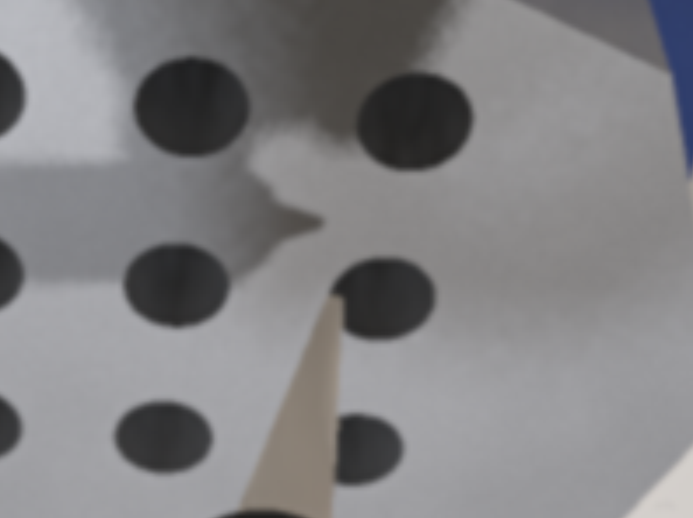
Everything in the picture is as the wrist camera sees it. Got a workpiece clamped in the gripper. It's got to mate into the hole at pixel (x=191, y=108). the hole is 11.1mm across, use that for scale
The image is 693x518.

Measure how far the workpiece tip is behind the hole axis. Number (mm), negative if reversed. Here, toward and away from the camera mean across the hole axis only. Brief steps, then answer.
Tip at (333,302), hole at (191,108)
Gap along the axis ≈ 12.0 mm
Pushed straight in, it lands at (329,228)
Its miss has a component of 123.6 px away from the viewer
Scale that way ≈ 8.63 px/mm
Offset = 123.6 / 8.63 = 14.3 mm
Answer: 14.3
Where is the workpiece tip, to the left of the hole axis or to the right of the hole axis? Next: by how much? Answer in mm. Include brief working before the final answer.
Tip at (333,302), hole at (191,108)
Gap along the axis ≈ 12.0 mm
Pushed straight in, it lands at (329,228)
Its miss has a component of 136.8 px to the right
Scale that way ≈ 10.27 px/mm
Offset = 136.8 / 10.27 = 13.3 mm
Answer: 13.3 mm right
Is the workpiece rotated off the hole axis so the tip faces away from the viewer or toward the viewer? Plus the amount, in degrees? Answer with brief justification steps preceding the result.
If it were straight, the workpiece would be seen about 38° from end-on
It's seen about 42° from end-on
Its back end leans 42 - 38 = 4° away from the viewer, so its tip points toward the viewer
Answer: 4° toward
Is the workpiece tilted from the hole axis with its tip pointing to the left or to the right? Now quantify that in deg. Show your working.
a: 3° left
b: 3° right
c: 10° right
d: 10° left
Tip at (333,302)
20 mm back along its center line: (300,450)
If it were straight, that would be at (341,444)
The difference has a component of 41.2 px to the left
At about 11.37 px/mm, that's 41.2 / 11.37 = 3.6 mm
Its back end leans asin(3.6 / 20) = 10° that way, so its tip points to the right
Answer: c
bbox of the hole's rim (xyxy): [133, 56, 249, 157]
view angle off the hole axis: 32°
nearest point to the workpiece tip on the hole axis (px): (188,181)
